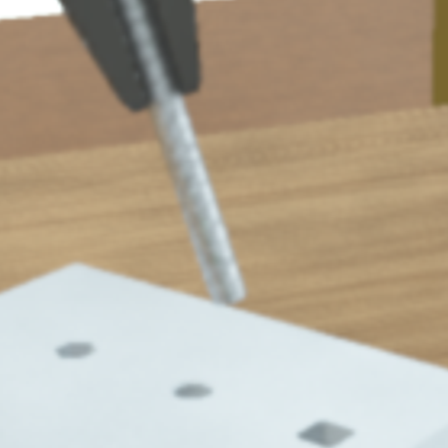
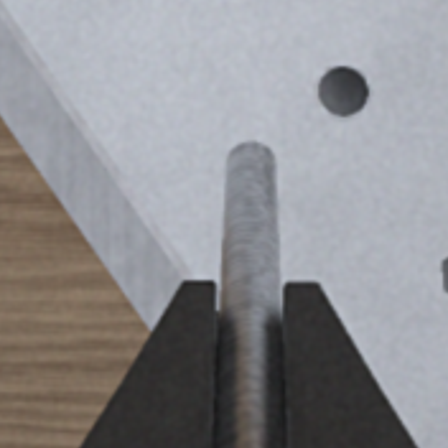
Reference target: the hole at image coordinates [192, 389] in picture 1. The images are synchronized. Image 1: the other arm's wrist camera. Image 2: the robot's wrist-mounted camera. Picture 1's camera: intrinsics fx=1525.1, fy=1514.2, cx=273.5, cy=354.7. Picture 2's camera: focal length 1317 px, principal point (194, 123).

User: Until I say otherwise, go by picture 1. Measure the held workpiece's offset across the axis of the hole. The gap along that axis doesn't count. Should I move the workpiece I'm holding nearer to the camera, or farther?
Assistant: I should move it nearer.
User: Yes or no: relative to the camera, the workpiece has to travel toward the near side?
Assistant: Yes
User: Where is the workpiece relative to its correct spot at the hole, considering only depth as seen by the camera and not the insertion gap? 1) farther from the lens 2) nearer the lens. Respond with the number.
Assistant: 1
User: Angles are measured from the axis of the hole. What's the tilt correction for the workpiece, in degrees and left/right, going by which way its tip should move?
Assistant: 15° left
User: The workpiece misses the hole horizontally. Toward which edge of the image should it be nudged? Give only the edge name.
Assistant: left
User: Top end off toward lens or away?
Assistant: away
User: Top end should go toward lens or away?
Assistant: toward
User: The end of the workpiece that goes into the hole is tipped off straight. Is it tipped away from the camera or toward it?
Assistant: toward
